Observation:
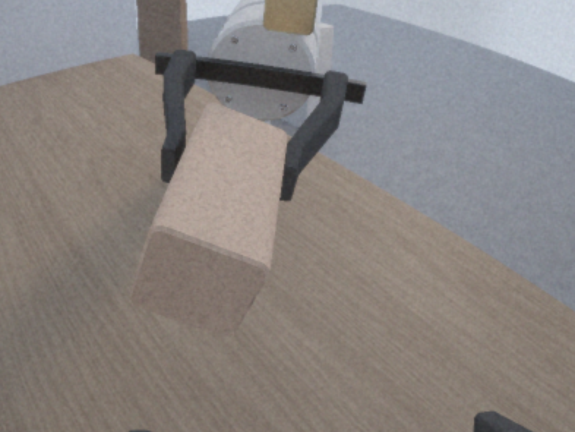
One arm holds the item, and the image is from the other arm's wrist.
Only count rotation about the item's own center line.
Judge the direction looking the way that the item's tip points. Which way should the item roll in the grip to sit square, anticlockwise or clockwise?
Clockwise
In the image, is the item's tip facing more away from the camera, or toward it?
Toward
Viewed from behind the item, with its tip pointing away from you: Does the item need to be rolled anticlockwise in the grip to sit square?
No
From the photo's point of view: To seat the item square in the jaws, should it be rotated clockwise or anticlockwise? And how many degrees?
Anticlockwise, 16 degrees
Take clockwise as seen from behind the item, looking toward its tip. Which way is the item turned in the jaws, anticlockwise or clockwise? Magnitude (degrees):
Anticlockwise, 16 degrees
